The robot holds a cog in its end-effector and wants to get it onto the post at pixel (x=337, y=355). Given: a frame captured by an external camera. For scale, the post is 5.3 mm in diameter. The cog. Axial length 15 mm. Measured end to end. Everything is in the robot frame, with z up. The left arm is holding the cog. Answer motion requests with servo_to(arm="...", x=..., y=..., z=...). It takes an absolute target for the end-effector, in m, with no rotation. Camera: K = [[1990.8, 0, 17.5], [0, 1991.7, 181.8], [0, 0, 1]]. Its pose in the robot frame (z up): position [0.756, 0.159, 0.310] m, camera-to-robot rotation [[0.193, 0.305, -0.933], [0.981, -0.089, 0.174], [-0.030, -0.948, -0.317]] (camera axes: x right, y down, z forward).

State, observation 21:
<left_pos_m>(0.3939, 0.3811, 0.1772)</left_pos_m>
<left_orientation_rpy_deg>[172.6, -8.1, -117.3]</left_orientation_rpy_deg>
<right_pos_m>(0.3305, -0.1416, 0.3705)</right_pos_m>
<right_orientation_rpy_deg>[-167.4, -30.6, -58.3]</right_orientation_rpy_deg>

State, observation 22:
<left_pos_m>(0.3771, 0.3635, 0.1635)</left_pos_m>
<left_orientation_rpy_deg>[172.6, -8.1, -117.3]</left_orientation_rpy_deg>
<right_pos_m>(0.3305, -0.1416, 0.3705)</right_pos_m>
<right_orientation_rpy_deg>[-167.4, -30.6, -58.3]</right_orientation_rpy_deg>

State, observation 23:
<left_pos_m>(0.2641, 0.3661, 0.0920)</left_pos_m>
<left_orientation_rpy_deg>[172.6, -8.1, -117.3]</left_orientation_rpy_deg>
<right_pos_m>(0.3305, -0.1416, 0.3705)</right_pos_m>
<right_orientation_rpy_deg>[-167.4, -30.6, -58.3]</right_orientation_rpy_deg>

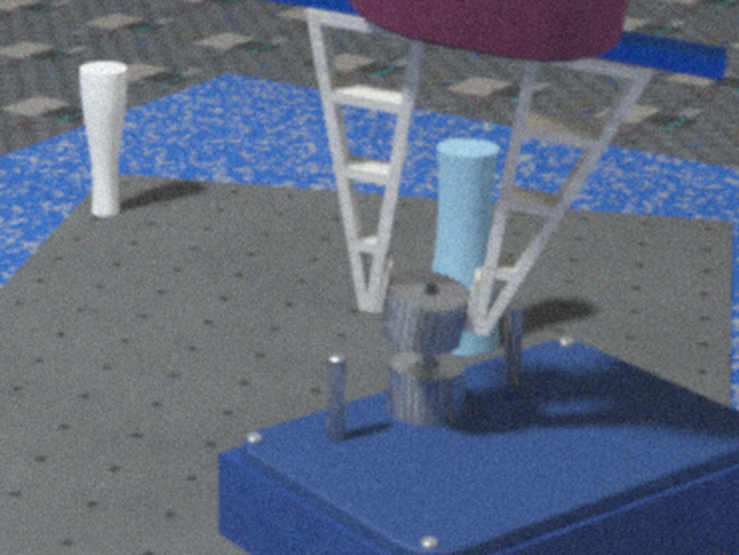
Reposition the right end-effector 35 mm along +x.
servo_to(arm="right", x=0.3655, y=-0.1416, z=0.3705)
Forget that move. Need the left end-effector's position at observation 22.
(0.3771, 0.3635, 0.1635)
